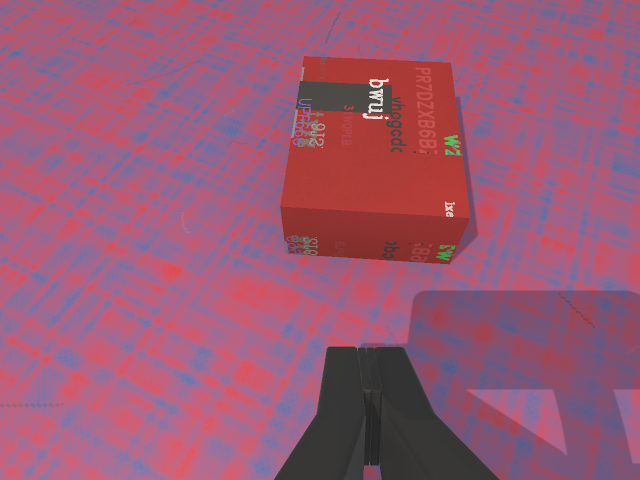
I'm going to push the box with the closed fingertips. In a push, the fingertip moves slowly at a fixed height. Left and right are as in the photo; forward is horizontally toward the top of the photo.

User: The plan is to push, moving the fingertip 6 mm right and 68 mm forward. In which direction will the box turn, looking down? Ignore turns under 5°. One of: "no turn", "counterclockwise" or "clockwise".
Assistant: no turn

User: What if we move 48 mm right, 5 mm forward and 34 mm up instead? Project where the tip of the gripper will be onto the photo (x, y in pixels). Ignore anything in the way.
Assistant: (632, 301)

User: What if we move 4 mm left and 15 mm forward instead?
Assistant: (345, 322)

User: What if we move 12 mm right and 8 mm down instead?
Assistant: (408, 390)
